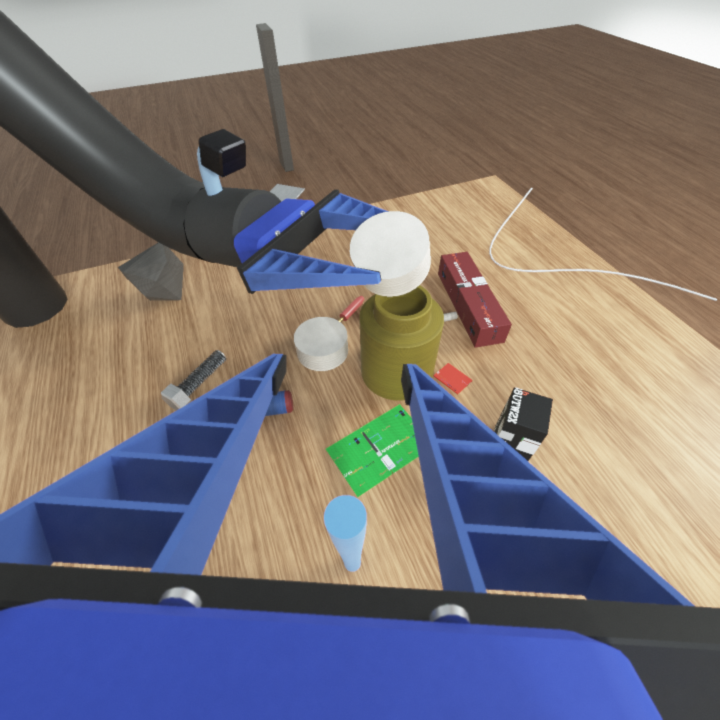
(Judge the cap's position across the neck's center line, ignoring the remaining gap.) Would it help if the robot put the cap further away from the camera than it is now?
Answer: Yes
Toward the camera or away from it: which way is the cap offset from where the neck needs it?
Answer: Toward
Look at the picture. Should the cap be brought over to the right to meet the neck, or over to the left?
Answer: right
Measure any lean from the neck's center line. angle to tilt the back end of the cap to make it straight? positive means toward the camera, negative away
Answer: -20°
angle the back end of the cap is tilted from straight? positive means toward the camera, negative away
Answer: +20°
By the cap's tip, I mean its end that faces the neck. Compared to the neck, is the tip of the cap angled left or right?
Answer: Right.
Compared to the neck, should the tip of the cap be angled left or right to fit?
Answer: Left.
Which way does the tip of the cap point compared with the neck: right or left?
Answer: Right
